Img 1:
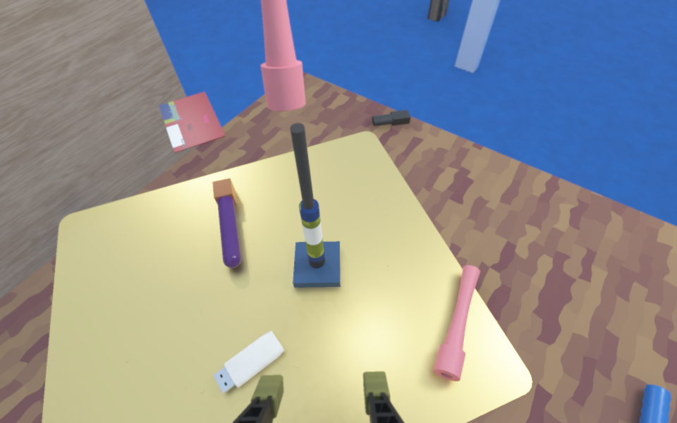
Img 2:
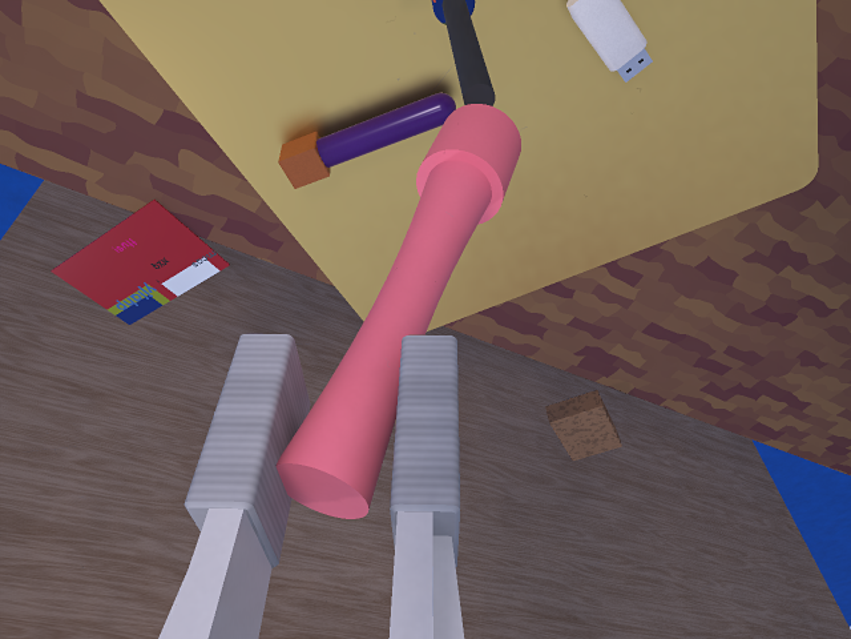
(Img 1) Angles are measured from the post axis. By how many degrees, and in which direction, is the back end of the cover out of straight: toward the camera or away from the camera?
21°, away from the camera
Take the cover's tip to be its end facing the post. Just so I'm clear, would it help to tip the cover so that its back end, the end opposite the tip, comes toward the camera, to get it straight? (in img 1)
Yes
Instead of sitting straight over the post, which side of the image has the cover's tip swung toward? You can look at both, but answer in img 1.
Left
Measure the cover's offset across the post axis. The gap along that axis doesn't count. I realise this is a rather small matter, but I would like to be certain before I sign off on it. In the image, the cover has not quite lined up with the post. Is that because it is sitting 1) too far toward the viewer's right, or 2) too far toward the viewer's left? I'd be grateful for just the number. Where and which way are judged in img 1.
2
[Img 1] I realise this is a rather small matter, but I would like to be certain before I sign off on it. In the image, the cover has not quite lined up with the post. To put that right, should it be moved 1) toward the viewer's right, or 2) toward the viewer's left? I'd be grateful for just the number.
1
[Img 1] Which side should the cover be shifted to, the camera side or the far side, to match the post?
The camera side, 2 mm.
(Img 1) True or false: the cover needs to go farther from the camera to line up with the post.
False
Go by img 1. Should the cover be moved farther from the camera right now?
No
